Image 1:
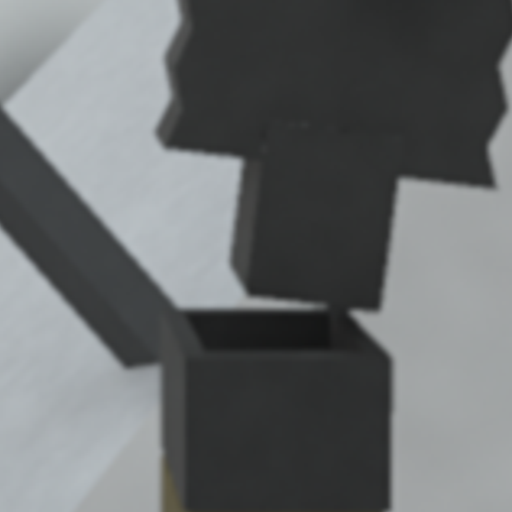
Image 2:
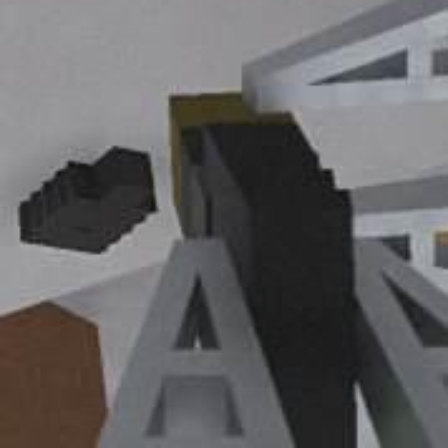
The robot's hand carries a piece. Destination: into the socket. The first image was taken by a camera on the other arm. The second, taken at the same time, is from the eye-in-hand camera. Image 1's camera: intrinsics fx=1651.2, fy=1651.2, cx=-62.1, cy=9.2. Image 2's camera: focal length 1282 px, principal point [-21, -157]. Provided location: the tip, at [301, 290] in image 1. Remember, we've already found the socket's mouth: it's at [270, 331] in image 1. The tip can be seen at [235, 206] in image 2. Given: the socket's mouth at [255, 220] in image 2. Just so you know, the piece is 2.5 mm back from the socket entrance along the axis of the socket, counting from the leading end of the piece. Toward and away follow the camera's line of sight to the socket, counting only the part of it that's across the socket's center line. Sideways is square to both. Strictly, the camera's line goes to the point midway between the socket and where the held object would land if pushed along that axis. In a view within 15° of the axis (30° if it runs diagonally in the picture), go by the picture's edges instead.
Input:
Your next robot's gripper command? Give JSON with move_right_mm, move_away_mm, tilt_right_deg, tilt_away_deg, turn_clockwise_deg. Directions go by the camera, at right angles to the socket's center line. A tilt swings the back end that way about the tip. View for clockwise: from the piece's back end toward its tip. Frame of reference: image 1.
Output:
{"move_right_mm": -2.3, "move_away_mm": -3.2, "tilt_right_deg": -7, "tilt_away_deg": -1, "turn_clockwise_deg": -2}
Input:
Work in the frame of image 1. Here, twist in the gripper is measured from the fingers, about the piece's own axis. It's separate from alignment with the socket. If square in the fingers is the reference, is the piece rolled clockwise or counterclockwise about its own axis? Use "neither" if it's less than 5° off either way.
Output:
neither
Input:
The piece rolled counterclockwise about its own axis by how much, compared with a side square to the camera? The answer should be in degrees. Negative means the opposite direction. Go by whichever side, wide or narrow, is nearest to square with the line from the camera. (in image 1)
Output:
+10.9
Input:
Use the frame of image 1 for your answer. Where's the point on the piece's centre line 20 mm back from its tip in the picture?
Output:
[335, 29]
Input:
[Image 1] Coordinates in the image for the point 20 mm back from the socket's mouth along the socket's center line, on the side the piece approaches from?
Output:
[272, 63]
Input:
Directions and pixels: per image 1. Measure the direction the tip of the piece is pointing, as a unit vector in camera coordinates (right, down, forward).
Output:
[-0.12, 0.99, 0.06]
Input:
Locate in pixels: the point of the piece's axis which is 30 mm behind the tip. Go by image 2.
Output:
[287, 308]
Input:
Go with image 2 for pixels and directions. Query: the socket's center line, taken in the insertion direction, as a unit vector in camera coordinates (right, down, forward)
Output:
[0.04, -0.14, 0.99]
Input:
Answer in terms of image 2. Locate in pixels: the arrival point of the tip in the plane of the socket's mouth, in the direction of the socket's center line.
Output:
[231, 197]
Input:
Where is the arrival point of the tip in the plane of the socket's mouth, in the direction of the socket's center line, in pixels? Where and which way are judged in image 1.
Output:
[301, 322]
